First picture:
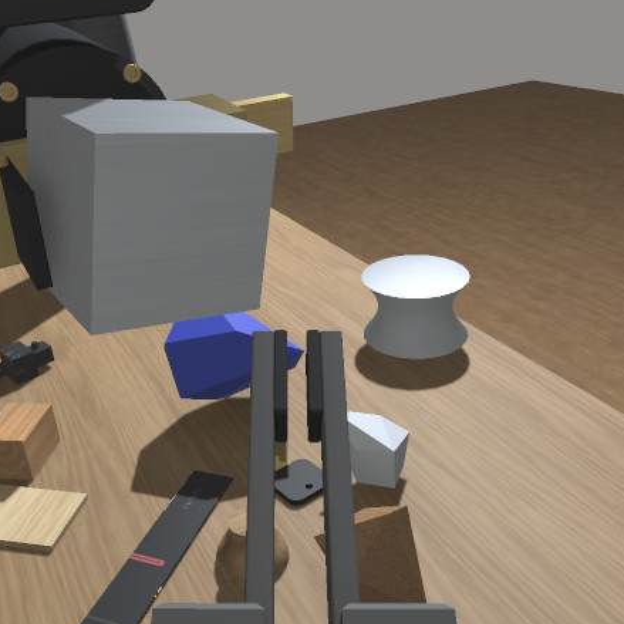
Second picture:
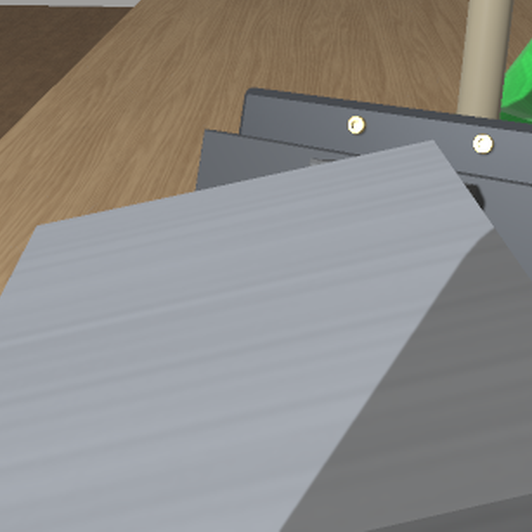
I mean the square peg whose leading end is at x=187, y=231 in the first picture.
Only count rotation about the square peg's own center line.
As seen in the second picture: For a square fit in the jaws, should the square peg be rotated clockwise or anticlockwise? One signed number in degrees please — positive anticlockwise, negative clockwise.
-11
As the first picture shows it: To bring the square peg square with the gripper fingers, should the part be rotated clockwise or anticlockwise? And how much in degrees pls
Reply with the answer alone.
anticlockwise, 11°
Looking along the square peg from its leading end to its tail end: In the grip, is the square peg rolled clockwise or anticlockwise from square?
clockwise
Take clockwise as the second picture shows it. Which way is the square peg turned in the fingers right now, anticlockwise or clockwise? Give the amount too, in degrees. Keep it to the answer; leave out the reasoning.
anticlockwise, 11°
